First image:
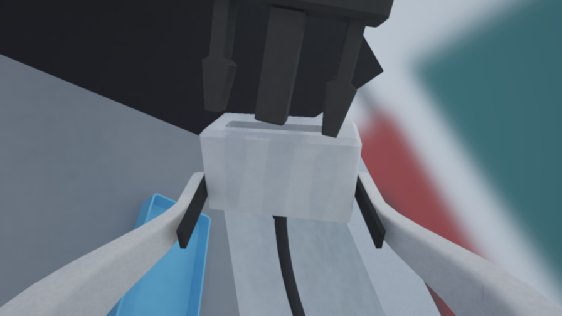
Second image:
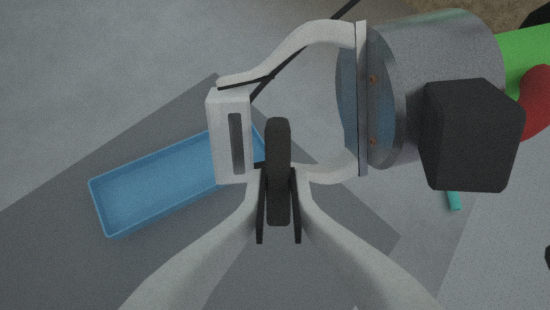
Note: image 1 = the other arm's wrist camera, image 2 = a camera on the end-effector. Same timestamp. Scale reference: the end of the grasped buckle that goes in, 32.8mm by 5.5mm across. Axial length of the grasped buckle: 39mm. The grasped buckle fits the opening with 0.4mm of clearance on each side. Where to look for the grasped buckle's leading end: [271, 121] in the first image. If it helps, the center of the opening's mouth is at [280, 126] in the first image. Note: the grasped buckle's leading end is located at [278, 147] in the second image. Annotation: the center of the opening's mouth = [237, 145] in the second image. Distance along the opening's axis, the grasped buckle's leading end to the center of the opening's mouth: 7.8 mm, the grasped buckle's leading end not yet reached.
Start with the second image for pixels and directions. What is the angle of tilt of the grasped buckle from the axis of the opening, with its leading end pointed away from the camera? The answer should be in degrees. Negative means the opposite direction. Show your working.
If it were straight, the grasped buckle would be seen about 26° from end-on
It's seen about 16° from end-on
Its tail end leans 26 - 16 = 10° nearer to the camera, so its leading end points further from the camera
=> 10
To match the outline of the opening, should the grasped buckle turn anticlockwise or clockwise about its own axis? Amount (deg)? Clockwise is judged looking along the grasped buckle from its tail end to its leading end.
Anticlockwise, 1°
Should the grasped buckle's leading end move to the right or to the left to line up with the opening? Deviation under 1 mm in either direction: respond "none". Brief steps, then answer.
Leading end at [278, 147], opening at [237, 145]
Gap along the axis ≈ 7.8 mm
Pushed straight in, it lands at [276, 141]
Its miss has a component of 39.2 px to the right
Scale that way ≈ 2.0 px/mm
Offset = 39.2 / 2.0 = 19.6 mm
=> Left
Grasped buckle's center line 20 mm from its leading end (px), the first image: [287, 23]
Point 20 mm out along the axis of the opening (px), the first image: [280, 56]
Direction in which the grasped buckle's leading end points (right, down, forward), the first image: [-0.18, 0.93, 0.33]
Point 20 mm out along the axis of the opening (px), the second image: [236, 164]
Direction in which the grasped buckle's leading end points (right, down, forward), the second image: [0.01, -0.30, 0.95]
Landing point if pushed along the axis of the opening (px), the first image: [271, 152]
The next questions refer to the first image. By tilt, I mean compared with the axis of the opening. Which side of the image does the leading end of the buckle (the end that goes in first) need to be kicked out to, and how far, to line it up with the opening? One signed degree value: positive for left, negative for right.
-10°
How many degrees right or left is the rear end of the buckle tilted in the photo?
10° right.
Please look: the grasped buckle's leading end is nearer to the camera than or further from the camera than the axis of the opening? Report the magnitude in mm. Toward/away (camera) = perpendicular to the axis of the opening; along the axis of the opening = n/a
Nearer, 19.5 mm
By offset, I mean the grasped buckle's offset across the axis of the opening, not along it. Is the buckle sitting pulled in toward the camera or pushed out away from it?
Pulled in toward the camera, 19.5 mm.
